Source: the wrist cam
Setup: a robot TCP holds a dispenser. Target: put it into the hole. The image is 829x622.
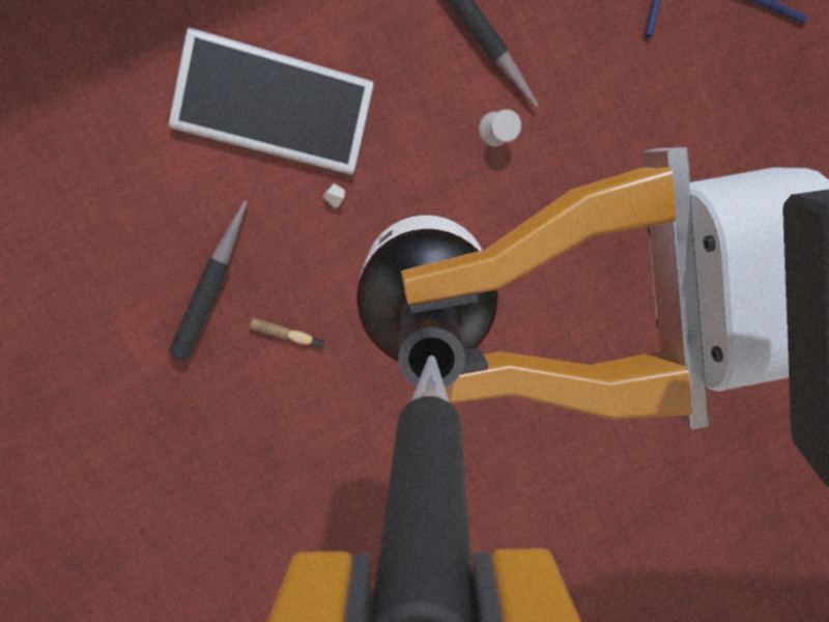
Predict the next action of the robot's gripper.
It's lined up and straight, so guide it straight in.
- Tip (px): (431, 359)
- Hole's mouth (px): (431, 359)
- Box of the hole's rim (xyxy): [408, 337, 454, 381]
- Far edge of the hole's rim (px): (433, 381)
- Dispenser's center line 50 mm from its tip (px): (429, 435)
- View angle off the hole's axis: 19.1°
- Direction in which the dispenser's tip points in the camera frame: [0.03, -0.26, 0.96]
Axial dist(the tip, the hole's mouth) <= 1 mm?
Yes
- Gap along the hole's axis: 0.2 mm
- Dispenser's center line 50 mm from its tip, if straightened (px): (437, 435)
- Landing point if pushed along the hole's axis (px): (431, 359)
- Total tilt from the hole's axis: 2.0°
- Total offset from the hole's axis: 0.0 mm
